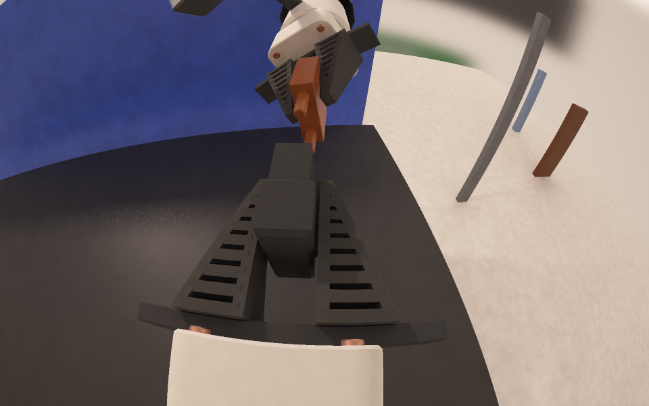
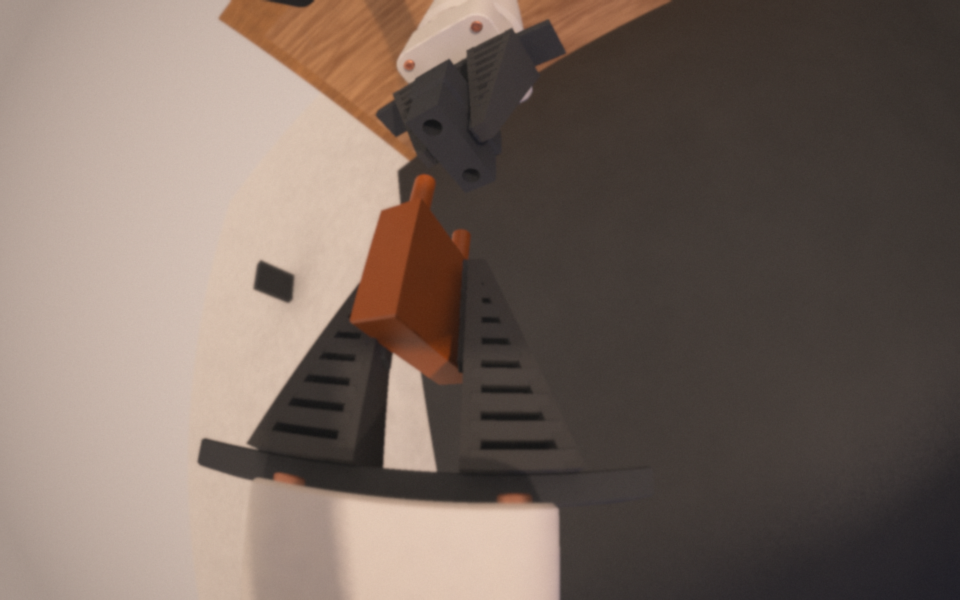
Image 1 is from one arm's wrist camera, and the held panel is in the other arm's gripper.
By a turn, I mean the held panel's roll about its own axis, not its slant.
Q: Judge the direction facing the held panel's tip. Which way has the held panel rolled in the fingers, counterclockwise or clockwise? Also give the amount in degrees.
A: 25° clockwise

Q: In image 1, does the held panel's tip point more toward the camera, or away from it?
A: toward

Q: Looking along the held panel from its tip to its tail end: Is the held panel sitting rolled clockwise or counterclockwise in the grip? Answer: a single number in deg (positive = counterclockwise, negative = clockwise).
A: -25

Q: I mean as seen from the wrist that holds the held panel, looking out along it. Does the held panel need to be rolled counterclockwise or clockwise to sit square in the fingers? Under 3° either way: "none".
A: clockwise

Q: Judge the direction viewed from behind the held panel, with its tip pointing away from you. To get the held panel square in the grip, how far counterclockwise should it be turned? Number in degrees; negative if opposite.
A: -25
